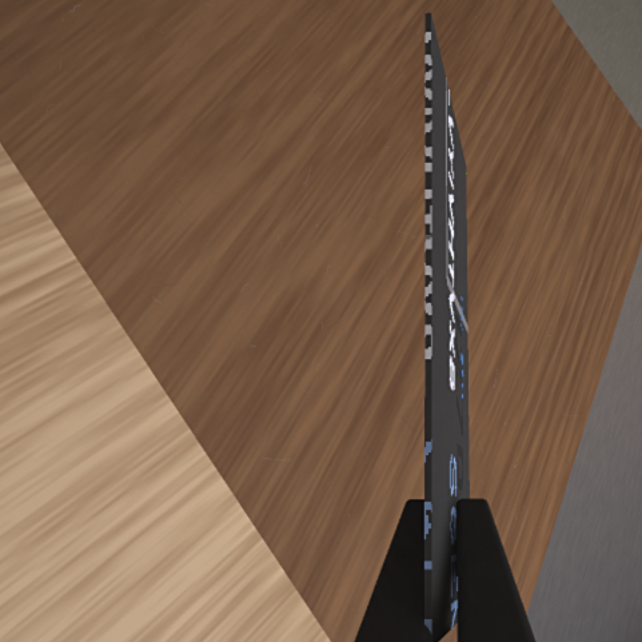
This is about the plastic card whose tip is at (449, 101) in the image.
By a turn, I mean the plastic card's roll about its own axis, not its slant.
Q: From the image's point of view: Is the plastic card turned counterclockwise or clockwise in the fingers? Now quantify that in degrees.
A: counterclockwise, 6°
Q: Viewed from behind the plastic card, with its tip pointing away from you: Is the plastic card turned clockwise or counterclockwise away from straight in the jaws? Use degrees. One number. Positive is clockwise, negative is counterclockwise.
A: -6
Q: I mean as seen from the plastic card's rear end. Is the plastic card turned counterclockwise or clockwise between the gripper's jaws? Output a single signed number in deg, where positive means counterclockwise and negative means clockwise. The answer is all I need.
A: +6
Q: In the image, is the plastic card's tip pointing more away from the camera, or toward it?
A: away
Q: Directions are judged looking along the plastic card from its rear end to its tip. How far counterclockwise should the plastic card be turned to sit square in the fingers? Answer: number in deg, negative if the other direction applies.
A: -6
